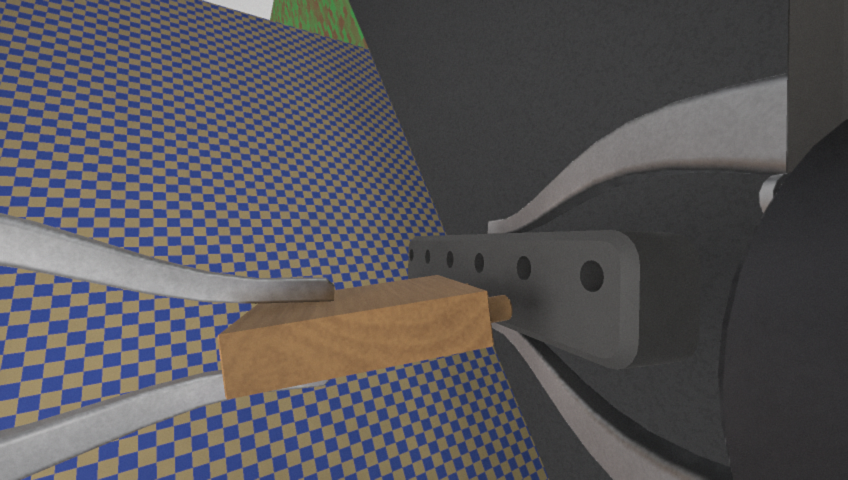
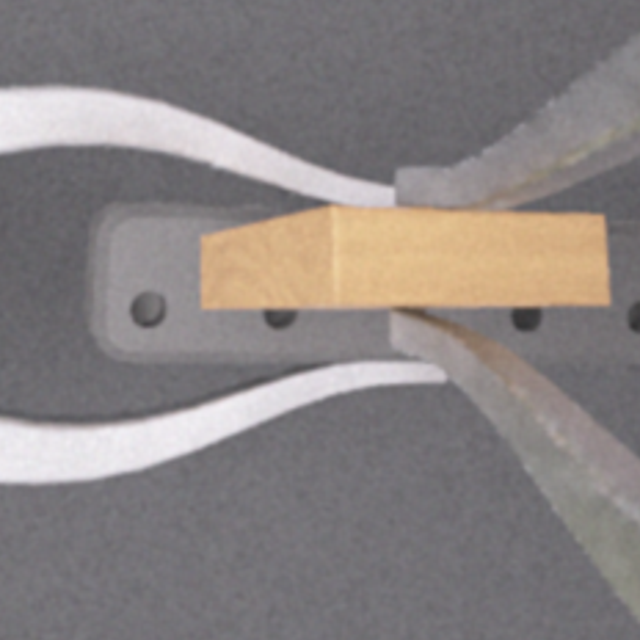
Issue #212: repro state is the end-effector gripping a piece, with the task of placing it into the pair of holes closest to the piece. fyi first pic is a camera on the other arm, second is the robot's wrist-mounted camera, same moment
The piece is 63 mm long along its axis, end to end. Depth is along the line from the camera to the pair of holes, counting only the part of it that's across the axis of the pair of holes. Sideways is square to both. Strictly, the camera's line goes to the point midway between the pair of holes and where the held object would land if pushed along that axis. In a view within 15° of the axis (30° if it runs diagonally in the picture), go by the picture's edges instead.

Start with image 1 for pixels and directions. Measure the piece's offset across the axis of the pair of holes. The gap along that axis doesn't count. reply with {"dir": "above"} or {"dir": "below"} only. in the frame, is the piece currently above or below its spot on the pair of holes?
{"dir": "below"}

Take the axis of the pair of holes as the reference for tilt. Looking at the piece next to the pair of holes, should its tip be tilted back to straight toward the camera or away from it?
Its tip should be tilted back away from the camera.

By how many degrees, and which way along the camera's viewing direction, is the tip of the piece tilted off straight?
7.6° toward the camera

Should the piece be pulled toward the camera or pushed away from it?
pulled

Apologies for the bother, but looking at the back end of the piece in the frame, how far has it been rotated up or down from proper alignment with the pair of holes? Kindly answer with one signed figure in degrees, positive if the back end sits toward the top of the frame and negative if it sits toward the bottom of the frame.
-7.3°

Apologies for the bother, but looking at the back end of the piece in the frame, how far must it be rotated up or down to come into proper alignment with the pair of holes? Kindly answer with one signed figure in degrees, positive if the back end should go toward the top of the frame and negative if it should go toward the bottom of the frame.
+7.3°
